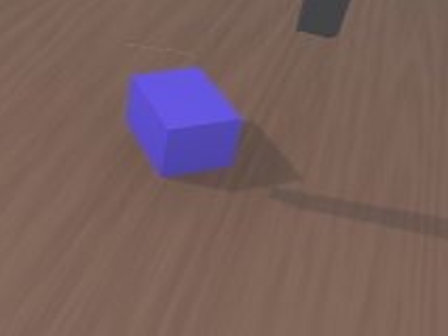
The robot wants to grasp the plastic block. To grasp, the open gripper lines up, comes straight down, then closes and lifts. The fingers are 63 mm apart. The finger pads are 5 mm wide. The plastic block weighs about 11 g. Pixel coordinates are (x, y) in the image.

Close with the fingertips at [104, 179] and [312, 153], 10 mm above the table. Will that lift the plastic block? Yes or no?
No
